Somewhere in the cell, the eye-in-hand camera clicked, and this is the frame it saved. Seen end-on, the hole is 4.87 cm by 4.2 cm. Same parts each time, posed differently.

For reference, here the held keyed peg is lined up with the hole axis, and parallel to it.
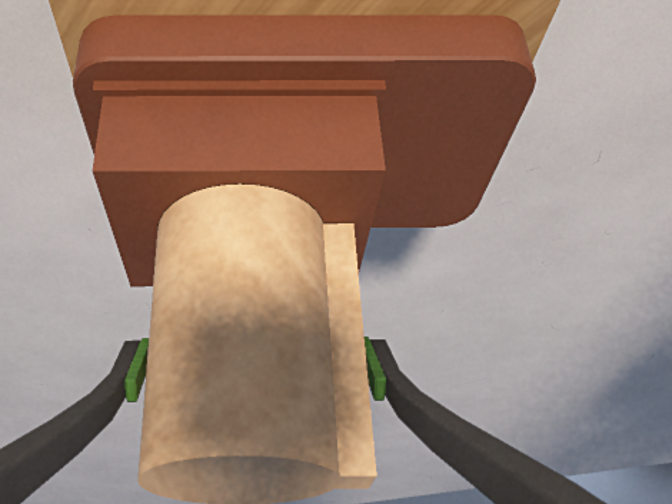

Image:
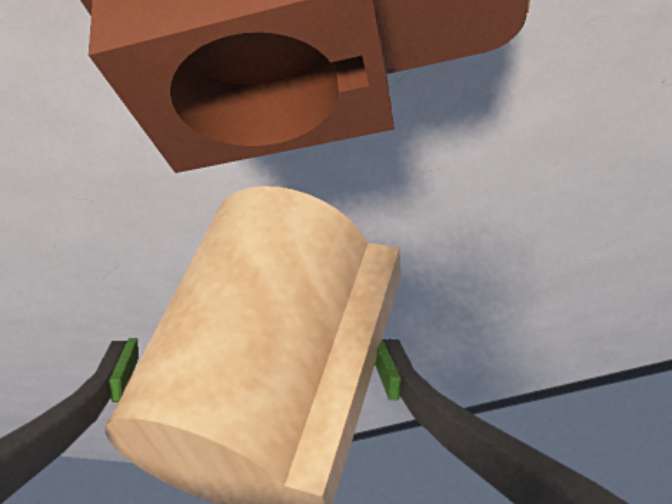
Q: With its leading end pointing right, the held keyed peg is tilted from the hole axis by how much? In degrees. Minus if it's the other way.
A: 21
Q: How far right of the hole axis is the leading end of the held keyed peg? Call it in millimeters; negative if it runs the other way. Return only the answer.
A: 7.3
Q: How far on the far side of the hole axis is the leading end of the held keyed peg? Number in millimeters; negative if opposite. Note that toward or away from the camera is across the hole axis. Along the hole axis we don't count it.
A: 17.3

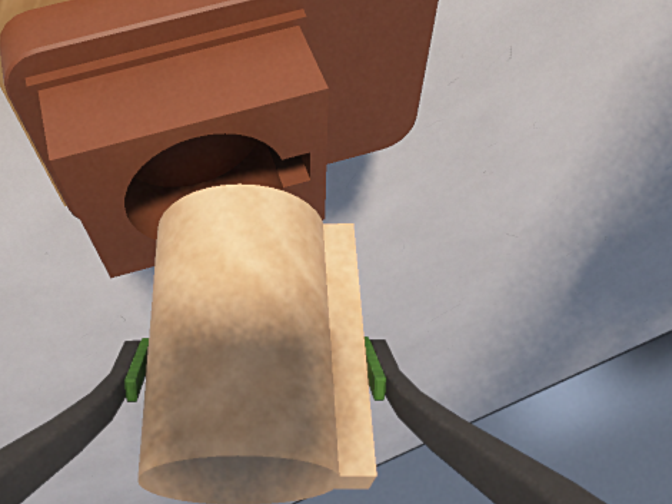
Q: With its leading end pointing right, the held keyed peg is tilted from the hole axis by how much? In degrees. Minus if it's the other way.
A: 15
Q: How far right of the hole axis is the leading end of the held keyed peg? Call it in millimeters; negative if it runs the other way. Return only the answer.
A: 5.1
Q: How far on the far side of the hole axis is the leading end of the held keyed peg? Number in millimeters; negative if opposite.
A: 4.0

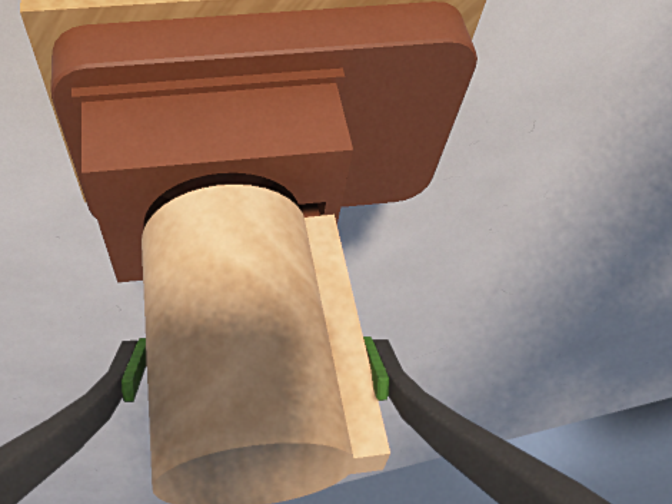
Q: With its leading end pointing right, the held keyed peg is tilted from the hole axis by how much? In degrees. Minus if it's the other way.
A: 0
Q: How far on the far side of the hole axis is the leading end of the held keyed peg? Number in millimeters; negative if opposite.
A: -6.4

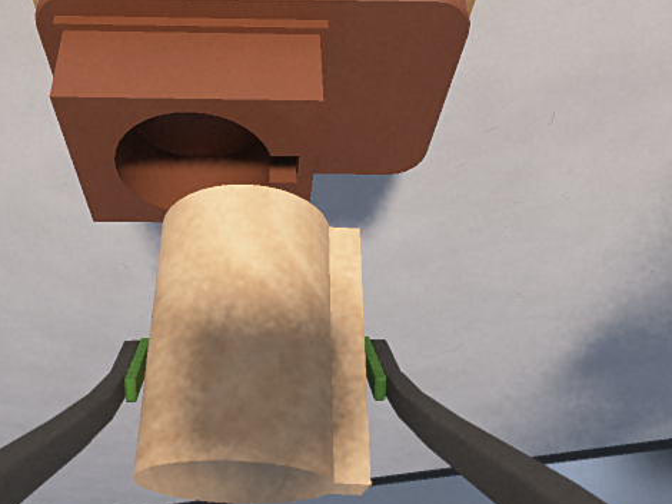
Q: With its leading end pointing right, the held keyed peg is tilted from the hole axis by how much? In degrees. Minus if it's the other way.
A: 1
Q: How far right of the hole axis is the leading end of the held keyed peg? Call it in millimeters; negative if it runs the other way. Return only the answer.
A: 14.0
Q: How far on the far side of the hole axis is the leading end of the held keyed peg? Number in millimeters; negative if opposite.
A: -2.1

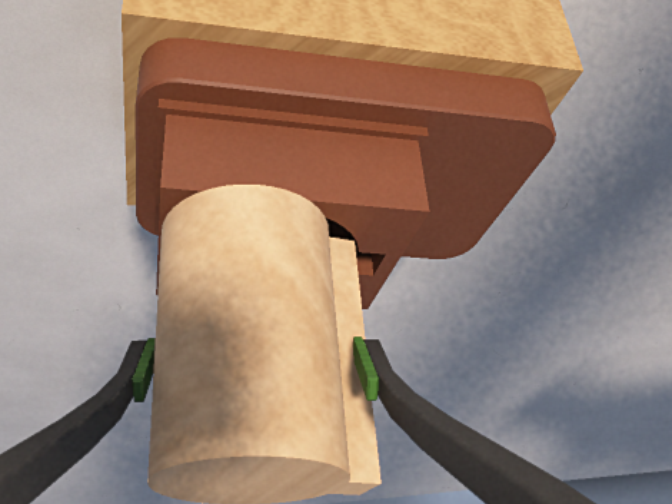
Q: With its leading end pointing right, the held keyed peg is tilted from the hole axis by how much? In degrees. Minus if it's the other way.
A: -1
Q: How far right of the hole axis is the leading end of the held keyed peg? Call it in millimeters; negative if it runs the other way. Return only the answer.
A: -8.8
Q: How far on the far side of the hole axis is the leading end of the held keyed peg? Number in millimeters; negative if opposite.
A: -11.1

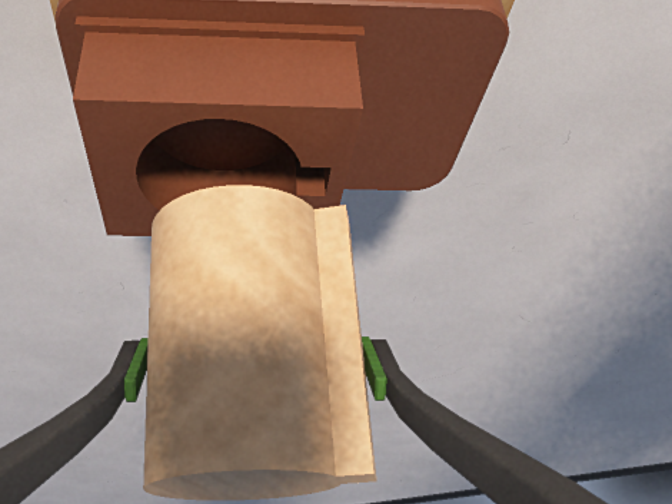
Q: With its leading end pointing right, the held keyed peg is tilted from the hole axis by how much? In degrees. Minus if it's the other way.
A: -2
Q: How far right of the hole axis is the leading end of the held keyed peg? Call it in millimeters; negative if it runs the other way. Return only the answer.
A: 4.5
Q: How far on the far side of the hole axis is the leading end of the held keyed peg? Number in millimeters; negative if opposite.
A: 3.5

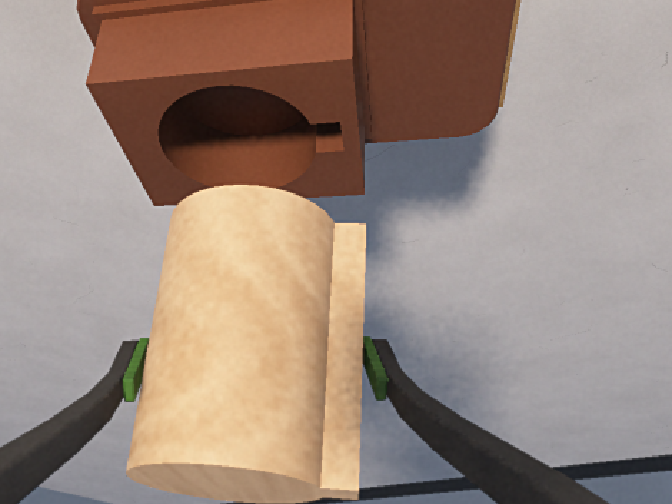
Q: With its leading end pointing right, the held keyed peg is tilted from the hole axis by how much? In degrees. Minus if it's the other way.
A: 1
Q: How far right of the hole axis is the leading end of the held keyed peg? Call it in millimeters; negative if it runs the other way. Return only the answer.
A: 6.6
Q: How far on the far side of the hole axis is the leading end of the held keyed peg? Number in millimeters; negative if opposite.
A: 1.4
